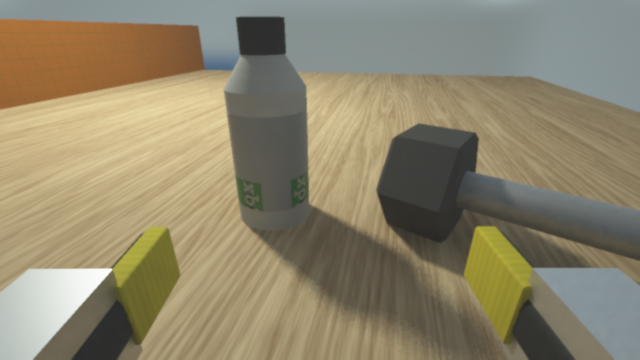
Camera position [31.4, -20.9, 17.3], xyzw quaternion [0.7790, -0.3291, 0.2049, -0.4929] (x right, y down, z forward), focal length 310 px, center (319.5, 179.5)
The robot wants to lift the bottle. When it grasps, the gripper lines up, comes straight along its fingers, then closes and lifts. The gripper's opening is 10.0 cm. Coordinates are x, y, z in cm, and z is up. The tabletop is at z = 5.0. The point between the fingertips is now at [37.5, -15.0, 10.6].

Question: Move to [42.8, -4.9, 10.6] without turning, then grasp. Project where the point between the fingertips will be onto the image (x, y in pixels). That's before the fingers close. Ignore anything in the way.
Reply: [267, 145]

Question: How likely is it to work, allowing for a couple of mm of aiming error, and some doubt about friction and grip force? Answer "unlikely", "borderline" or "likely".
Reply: borderline

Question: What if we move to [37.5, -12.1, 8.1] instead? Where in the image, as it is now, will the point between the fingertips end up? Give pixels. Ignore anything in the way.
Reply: [273, 267]

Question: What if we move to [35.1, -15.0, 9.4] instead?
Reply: [268, 317]
